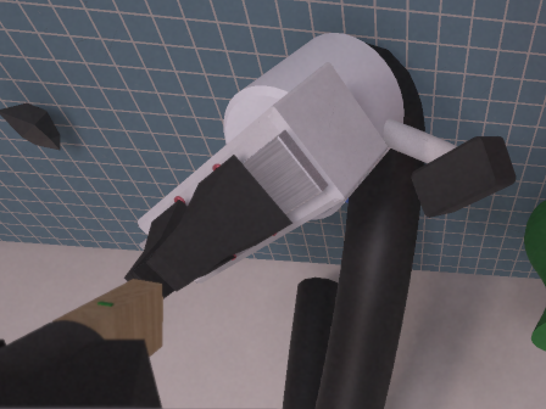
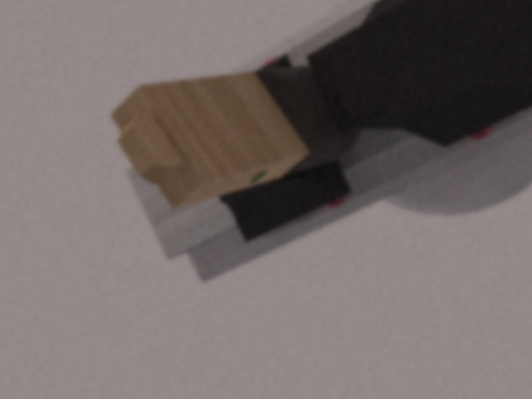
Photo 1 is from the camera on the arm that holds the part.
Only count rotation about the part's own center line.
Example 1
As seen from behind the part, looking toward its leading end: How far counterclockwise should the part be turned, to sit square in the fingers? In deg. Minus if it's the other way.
11
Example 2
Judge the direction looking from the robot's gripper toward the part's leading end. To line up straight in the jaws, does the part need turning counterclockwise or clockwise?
Counterclockwise
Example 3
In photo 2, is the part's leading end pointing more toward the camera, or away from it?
Toward
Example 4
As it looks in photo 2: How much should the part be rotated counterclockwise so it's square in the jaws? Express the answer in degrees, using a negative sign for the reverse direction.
-11
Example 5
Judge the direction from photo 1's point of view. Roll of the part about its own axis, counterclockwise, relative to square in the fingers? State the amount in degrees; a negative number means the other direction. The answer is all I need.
-11
